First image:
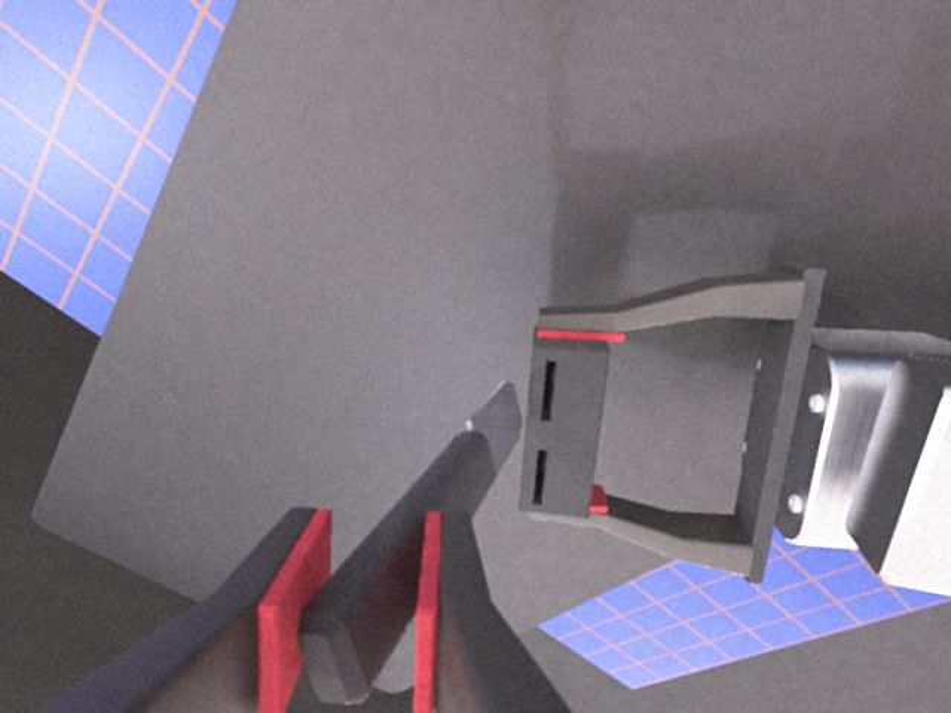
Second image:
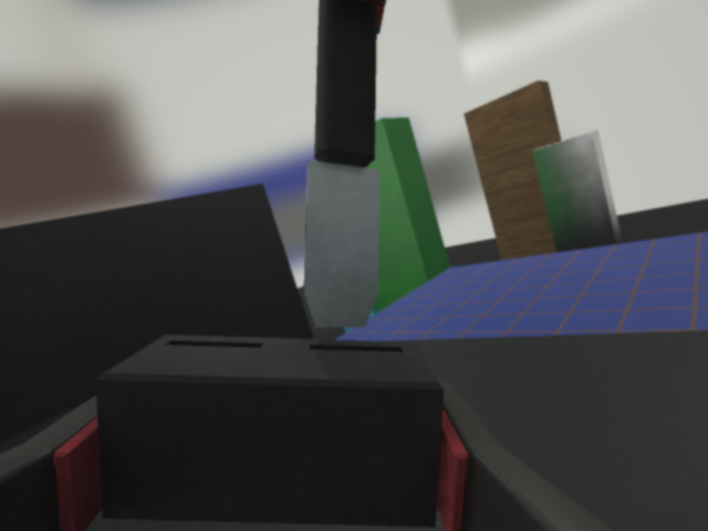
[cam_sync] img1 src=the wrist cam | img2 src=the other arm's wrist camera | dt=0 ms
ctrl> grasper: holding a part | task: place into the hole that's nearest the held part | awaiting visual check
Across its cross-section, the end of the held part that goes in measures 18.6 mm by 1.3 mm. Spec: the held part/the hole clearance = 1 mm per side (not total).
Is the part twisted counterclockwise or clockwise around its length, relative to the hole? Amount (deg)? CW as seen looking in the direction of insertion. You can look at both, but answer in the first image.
18° counterclockwise
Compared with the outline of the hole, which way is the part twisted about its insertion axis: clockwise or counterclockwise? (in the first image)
It's twisted counterclockwise.
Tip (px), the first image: (517, 401)
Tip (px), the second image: (340, 327)
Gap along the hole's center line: 1.8 mm
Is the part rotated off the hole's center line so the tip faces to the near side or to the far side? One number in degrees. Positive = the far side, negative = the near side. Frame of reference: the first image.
0
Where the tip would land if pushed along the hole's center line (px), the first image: (517, 399)
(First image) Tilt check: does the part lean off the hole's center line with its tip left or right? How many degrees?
11° right
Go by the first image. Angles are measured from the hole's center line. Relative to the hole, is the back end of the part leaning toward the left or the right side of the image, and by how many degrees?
Toward the left side, 11 degrees
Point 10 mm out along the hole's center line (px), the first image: (548, 402)
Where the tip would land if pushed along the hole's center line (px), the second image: (340, 334)
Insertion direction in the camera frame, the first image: [0.13, -0.27, 0.95]
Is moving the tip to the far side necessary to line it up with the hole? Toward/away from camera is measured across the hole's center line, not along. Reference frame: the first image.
No
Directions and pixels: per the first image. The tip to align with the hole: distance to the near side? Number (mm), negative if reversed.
3.5
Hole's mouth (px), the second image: (356, 348)
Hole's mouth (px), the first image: (548, 391)
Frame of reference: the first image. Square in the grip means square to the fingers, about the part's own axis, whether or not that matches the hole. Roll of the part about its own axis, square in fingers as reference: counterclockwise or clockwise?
Counterclockwise
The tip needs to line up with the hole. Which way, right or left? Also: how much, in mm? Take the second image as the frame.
3.7 mm right
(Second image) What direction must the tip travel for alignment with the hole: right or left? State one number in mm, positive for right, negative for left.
3.7
